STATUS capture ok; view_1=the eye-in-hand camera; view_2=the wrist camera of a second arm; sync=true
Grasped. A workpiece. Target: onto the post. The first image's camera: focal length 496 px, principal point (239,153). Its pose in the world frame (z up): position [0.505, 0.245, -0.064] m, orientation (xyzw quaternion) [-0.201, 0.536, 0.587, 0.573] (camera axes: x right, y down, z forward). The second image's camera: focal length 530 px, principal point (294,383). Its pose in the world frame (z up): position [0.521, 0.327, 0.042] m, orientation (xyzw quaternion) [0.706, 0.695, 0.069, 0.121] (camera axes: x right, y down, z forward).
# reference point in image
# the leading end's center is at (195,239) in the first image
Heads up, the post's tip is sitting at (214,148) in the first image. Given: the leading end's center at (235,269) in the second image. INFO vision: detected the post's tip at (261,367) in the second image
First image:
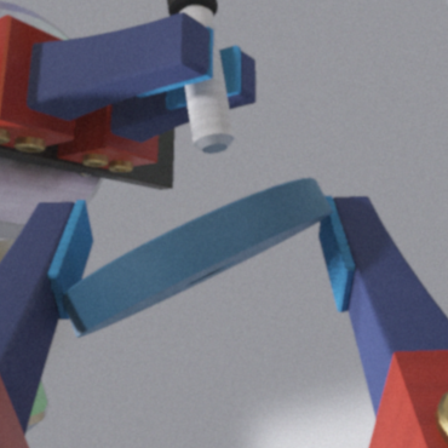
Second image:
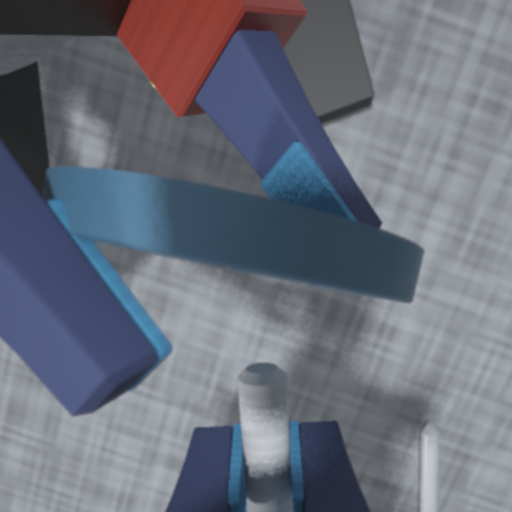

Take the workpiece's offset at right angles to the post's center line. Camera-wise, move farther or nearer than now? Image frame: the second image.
Farther
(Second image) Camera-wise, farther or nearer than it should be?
Nearer
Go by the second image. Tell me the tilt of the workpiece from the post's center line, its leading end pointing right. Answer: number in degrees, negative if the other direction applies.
-13.9
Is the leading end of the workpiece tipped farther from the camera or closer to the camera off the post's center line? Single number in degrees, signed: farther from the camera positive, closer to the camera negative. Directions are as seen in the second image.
-10.4
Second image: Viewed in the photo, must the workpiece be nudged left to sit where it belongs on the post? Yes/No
No
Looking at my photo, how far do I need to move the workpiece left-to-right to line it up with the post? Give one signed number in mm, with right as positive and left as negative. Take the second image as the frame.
+2.6 mm
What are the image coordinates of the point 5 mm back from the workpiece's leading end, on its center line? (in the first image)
(208,267)
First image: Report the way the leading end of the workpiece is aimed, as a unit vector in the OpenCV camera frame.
[-0.43, -0.87, 0.22]
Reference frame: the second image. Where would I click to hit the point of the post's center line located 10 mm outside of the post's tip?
(257,299)
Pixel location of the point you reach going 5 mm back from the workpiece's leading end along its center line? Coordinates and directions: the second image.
(242,228)
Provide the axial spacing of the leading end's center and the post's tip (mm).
15.0
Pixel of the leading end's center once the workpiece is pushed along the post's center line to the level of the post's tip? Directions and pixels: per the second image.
(243,381)
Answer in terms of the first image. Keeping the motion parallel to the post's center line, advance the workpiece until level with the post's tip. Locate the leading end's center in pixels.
(184,155)
